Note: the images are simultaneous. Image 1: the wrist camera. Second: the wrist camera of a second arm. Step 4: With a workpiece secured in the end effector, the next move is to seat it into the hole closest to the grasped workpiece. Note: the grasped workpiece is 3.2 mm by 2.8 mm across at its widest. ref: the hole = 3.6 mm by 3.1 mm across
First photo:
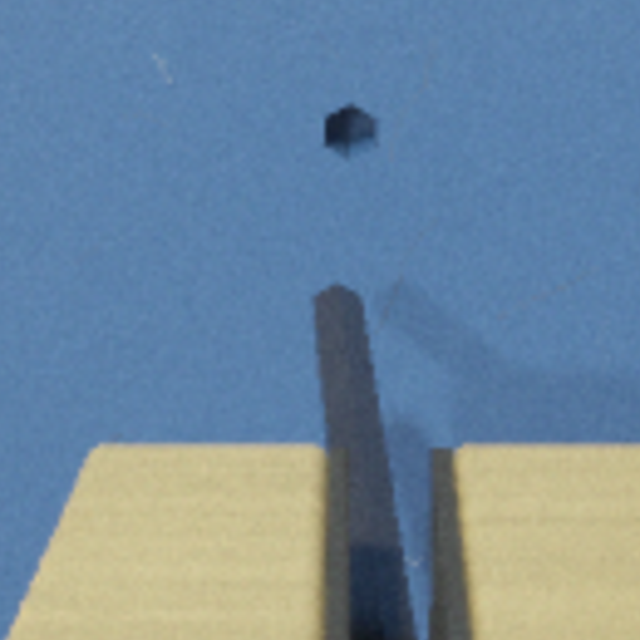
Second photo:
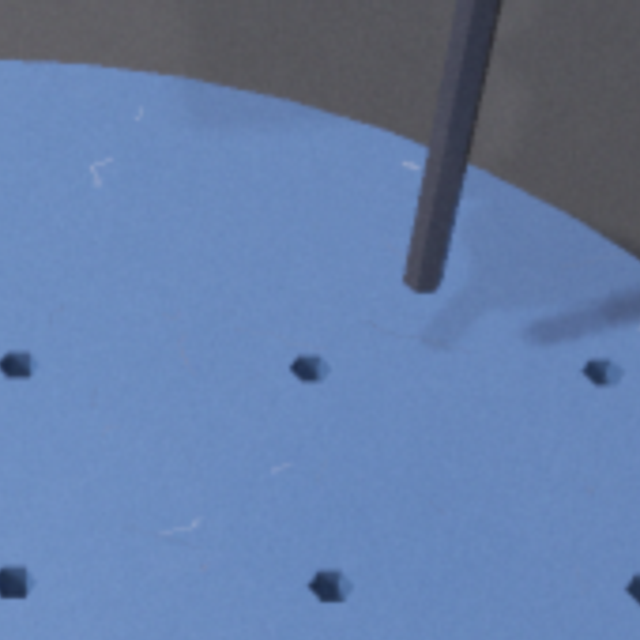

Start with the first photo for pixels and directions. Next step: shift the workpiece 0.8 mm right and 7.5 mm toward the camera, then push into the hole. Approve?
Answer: Not yet. Swing the workpiece's back end 3° left, pivoting on its tip. Turn it 4° clockwise, as seen from its back end. Then make that move, and slide it straight in.
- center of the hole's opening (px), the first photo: (350, 132)
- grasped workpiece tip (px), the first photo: (337, 307)
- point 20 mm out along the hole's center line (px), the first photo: (351, 255)
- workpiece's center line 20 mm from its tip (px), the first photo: (358, 472)
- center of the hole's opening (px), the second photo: (310, 368)
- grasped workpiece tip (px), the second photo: (422, 283)
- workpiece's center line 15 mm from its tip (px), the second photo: (458, 106)
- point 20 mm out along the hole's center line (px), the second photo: (346, 158)
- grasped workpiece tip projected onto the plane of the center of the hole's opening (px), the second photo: (402, 371)
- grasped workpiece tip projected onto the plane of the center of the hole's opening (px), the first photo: (337, 249)

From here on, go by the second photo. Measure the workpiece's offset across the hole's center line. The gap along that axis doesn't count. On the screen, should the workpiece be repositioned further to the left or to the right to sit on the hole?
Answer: It should be repositioned further to the left.

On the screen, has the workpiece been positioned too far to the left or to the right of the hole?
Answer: It has been positioned too far to the right.
